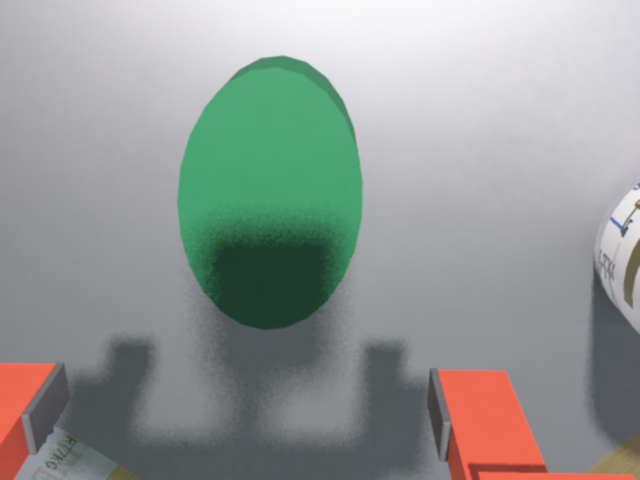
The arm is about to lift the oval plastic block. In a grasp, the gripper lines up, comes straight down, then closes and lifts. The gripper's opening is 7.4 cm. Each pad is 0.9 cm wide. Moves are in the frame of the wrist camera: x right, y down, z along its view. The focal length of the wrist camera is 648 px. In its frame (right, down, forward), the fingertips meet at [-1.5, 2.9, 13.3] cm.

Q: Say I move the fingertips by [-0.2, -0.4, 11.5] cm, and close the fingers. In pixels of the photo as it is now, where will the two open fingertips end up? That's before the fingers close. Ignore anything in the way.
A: [179, 304] and [372, 306]

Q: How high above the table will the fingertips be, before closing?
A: 1.3 cm

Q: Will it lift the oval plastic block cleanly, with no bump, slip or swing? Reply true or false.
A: false
